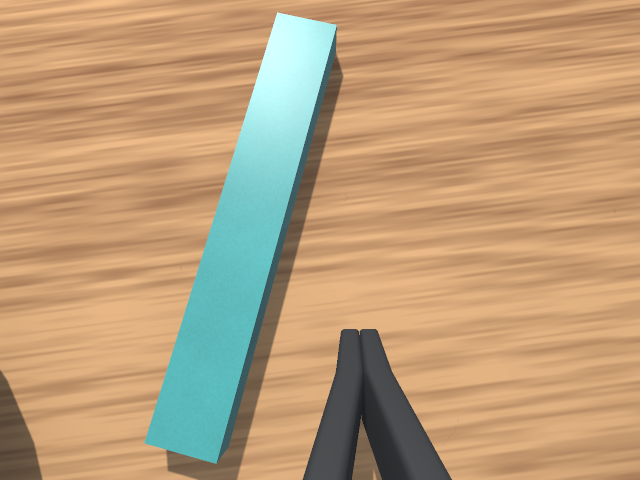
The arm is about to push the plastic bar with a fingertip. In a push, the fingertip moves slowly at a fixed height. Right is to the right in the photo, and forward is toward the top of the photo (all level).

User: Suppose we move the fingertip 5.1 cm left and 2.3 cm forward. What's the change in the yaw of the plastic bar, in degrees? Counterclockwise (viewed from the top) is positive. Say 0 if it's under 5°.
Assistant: -20

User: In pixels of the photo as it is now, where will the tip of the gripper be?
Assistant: (202, 282)

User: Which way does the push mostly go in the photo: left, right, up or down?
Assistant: left
